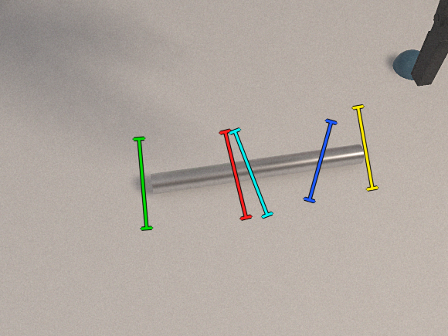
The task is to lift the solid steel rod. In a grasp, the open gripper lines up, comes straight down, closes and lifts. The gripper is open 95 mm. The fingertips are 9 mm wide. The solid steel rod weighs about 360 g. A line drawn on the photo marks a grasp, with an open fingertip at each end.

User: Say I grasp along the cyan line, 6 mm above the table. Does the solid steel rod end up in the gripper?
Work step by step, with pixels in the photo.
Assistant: Open fingertips: (234, 131) and (267, 215)
Way in: clear.
The fingers overlap it by 12 mm from their tips.
Width at the pads: 17 mm
Once gripped, the pads press on it about 5° from head-on.
Weight: about 360 g
Center of mass: (258, 168), 7 mm horizontally from the middle of where it's gripped
The pads can hold that.
Answer: Yes.
